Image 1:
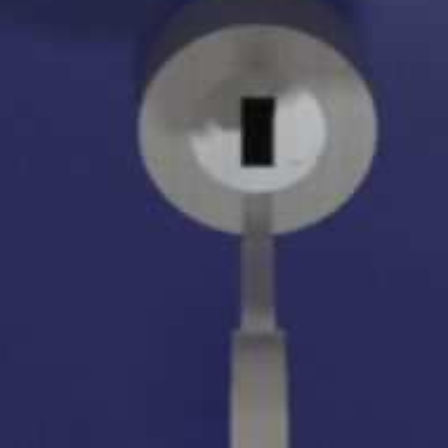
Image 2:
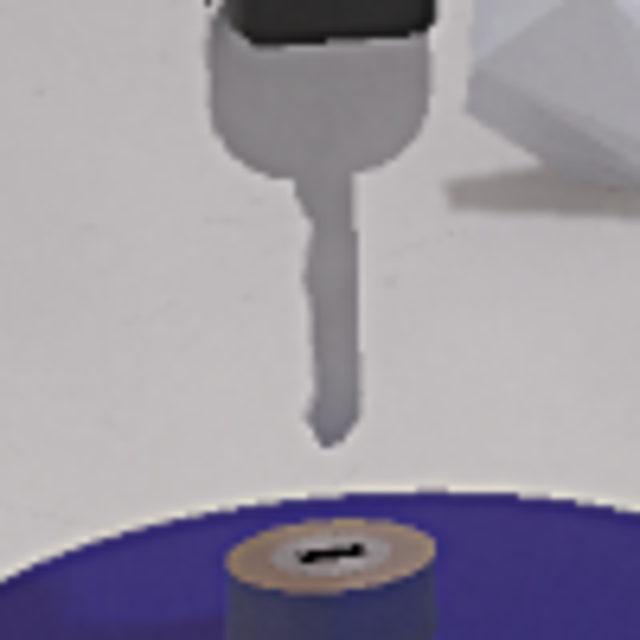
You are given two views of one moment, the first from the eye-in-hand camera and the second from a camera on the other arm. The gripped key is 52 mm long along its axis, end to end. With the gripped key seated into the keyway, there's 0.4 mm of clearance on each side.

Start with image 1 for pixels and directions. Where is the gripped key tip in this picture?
x=257, y=203
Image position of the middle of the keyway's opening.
x=257, y=132
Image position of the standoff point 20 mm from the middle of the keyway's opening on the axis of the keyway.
x=257, y=251
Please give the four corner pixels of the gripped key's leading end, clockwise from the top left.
x=242, y=193, x=272, y=193, x=271, y=213, x=242, y=213
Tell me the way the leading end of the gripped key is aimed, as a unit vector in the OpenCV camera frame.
[0.00, -0.34, 0.94]
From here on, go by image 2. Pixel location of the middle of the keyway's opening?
x=331, y=554
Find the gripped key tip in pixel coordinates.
x=328, y=443
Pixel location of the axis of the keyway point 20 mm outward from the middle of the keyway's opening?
x=326, y=374
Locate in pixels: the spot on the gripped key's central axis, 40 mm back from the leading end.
x=318, y=74
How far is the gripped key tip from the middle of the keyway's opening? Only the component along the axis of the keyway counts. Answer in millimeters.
12.4 mm
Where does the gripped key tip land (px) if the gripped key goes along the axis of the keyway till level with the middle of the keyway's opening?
x=331, y=554
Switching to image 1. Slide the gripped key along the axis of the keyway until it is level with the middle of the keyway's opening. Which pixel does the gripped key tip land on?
x=257, y=132
